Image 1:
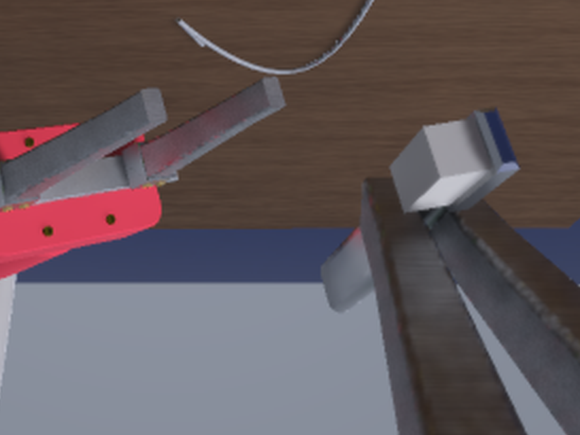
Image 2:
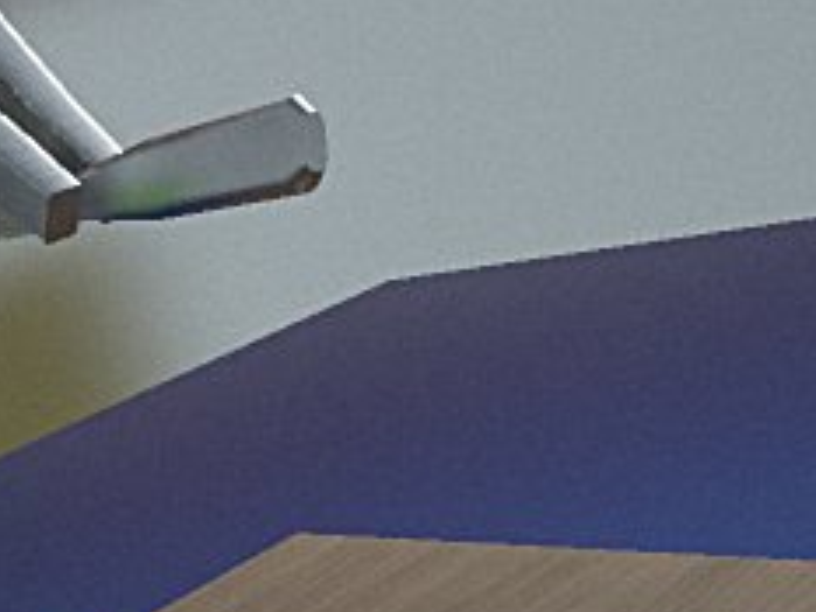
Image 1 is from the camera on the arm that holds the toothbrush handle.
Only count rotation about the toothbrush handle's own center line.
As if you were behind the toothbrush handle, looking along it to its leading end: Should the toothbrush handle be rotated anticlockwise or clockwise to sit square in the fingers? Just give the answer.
Clockwise

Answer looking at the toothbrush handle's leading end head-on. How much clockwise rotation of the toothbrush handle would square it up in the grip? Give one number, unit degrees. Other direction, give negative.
-12

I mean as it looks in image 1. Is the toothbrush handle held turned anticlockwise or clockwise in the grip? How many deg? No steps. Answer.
Anticlockwise, 12°

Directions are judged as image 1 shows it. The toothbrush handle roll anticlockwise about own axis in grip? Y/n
Yes
